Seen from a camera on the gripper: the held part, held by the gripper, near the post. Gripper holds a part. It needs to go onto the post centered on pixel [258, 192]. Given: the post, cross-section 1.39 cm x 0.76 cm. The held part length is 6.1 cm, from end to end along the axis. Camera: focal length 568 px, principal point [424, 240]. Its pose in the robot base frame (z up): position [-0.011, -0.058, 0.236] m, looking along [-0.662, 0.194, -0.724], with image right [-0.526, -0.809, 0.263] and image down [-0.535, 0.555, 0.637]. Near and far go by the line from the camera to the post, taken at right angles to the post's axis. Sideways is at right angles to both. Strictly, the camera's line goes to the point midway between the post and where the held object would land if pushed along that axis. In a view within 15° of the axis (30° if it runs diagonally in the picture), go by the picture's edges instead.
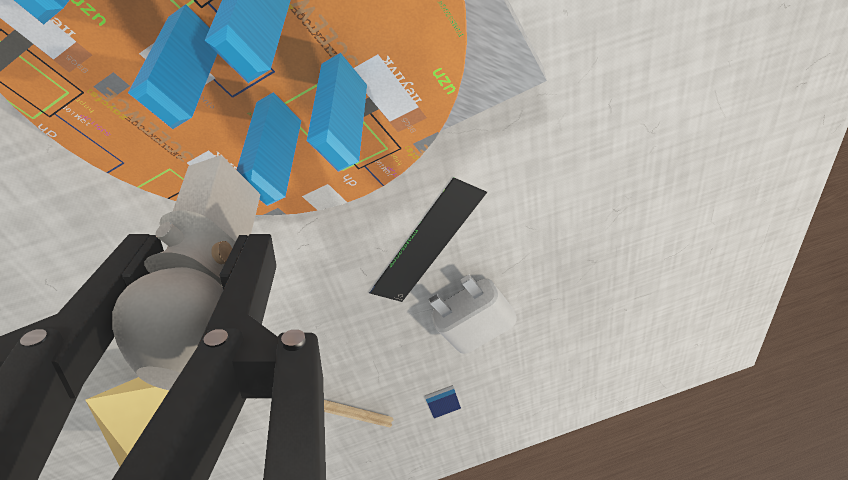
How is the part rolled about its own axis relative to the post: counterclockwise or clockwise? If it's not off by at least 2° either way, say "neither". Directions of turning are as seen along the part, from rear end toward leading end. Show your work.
Across its leading end, its midline runs from [204, 159] to [245, 199]
Matched to the post, that would run from [200, 161] to [248, 198]
So it's rolled about 9° clockwise
Answer: Clockwise

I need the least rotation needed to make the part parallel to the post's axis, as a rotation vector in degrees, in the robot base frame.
[1, 2, -1]

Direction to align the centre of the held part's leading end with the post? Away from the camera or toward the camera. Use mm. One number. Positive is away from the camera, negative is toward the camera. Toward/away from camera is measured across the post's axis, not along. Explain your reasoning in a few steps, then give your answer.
Leading end at [225, 180], post at [258, 192]
Gap along the axis ≈ 0.6 mm
Pushed straight on, it lands at [225, 179]
Its miss has a component of 4.0 px toward the camera
Scale that way ≈ 2.27 px/mm
Offset = 4.0 / 2.27 = 1.8 mm
Answer: 1.8

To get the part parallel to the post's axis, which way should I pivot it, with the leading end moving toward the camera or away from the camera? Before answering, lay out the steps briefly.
Leading end at [225, 180]
50 mm back along its center line: [180, 336]
If it were straight, that would be at [178, 332]
The difference has a component of 3.7 px away from the camera
At about 1.98 px/mm, that's 3.7 / 1.98 = 1.9 mm
Its rear end leans asin(1.9 / 50) = 2° that way, so its leading end points toward the camera
Answer: Away

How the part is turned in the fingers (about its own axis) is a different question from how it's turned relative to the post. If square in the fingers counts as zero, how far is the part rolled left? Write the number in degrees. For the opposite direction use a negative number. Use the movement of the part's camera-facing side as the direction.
23

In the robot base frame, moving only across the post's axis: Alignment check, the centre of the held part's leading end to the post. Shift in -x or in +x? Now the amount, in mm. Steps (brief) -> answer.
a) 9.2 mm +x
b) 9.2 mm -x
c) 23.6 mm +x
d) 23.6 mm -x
Move right ≈ 9.9 mm, along [-0.83, -0.54, 0.17]
Move away from the camera ≈ 1.7 mm, along [-0.56, 0.79, -0.26]
x: 9.9 × -0.83 + 1.7 × -0.56 = -9.2 mm
Answer: b

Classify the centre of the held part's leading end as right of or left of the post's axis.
Left

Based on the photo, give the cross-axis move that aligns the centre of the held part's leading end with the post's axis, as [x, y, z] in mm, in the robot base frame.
[-9.1, -3.9, 1.3]
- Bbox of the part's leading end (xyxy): [187, 153, 261, 204]
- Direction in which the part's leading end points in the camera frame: [0.01, -0.80, 0.60]
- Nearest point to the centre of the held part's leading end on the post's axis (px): [258, 194]
